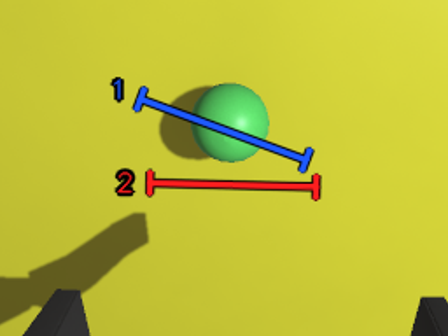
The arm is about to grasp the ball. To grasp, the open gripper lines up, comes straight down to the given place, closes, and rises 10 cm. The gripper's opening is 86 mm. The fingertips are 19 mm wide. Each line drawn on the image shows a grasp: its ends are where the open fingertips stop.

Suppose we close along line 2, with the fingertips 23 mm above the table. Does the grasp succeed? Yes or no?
No
